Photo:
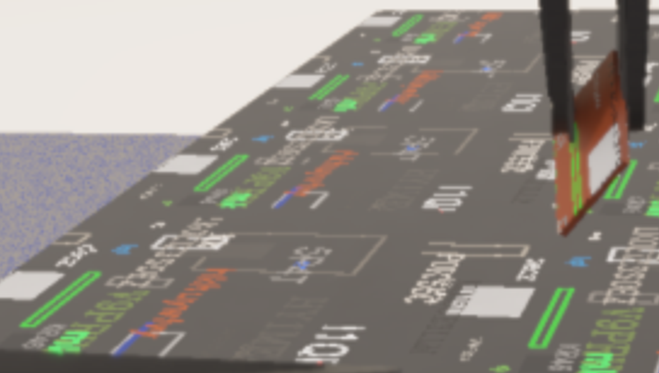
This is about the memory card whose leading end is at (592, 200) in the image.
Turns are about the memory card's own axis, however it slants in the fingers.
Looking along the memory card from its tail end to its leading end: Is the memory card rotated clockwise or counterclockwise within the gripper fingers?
Counterclockwise
